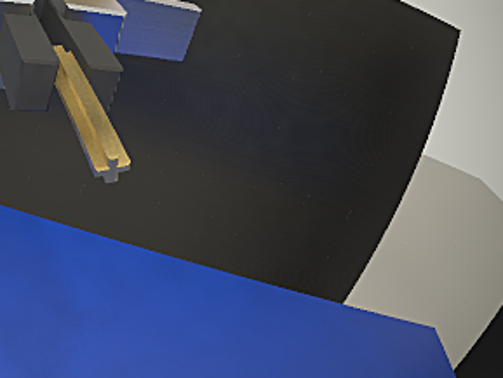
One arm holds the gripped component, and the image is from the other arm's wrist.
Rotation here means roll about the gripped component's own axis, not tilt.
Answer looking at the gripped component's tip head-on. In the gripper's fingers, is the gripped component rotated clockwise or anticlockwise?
anticlockwise

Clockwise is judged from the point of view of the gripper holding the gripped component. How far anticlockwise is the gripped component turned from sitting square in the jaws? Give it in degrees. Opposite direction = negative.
-17

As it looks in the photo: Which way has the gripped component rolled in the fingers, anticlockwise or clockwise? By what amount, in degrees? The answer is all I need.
17° anticlockwise

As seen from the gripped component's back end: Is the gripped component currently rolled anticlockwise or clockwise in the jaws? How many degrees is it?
17° clockwise
